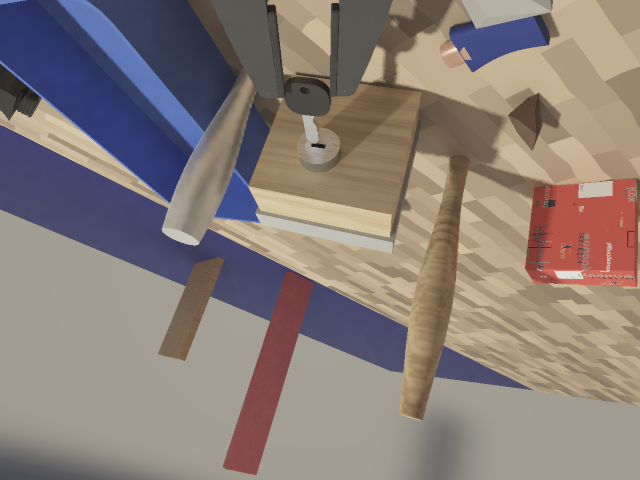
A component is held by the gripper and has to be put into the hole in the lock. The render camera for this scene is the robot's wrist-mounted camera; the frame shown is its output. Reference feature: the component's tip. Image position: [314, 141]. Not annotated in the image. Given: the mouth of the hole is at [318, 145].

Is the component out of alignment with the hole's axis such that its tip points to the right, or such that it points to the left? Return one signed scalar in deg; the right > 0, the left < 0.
-1
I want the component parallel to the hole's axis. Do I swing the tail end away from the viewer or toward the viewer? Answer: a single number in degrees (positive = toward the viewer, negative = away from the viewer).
-1
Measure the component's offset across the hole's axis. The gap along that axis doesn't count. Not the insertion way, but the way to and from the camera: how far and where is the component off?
2.5 mm too far from the camera
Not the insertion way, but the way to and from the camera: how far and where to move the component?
2.5 mm closer to the camera
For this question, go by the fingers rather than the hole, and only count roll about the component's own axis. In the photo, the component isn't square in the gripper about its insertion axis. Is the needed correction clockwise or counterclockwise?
Counterclockwise
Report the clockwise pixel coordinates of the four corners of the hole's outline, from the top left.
[312, 142], [326, 144], [324, 148], [310, 146]
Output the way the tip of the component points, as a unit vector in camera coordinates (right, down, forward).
[0.09, 0.40, 0.91]
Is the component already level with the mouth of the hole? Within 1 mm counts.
yes
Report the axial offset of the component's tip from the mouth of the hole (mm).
0.2 mm
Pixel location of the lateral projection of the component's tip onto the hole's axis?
[318, 145]
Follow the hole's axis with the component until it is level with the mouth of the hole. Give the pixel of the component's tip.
[314, 141]
